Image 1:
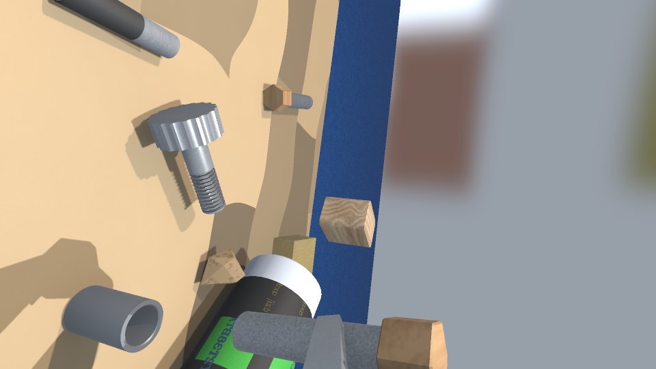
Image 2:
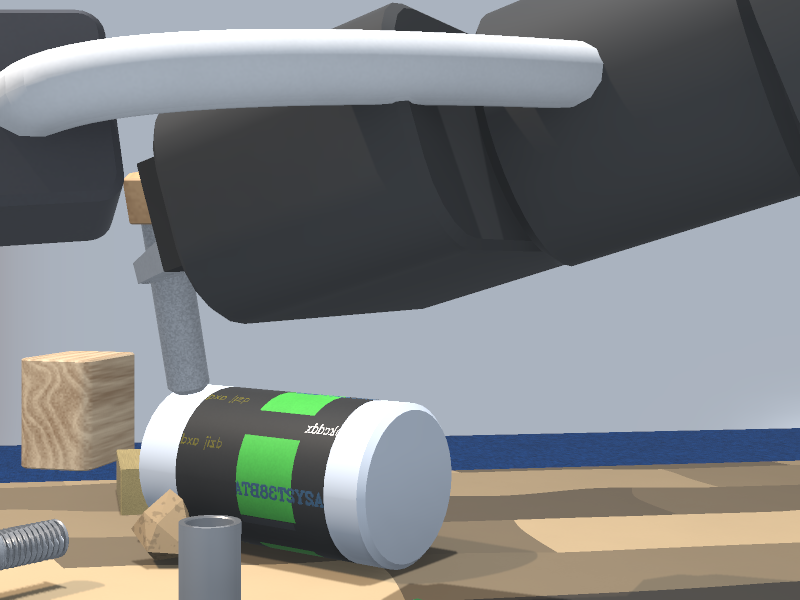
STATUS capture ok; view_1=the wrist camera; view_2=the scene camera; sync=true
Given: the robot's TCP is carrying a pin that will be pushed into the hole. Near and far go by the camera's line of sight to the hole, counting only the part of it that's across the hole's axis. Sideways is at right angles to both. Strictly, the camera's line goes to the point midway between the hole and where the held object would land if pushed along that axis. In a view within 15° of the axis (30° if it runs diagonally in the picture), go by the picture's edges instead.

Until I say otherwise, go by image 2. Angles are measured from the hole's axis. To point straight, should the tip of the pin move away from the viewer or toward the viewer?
toward
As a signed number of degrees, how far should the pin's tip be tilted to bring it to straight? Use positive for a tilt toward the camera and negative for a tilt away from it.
+12°
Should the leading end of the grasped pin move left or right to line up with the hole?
right
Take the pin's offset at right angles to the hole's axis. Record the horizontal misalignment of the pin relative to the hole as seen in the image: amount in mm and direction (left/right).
5.7 mm left
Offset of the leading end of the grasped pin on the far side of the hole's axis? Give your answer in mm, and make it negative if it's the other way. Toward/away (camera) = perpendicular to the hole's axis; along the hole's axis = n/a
+3.4
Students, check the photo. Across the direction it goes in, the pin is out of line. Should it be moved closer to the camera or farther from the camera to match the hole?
Closer
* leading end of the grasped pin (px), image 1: [241, 330]
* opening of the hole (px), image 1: [143, 325]
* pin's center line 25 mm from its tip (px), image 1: [307, 340]
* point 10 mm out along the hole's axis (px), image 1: [165, 332]
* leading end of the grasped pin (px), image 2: [189, 389]
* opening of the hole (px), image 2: [210, 521]
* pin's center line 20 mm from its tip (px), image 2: [178, 320]
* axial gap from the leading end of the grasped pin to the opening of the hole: 36.2 mm
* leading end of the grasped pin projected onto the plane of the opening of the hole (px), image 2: [189, 519]
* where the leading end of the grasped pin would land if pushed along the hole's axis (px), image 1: [154, 306]
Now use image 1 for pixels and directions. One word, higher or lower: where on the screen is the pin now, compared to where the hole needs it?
higher
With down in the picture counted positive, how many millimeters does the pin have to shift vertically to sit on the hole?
6.5 mm
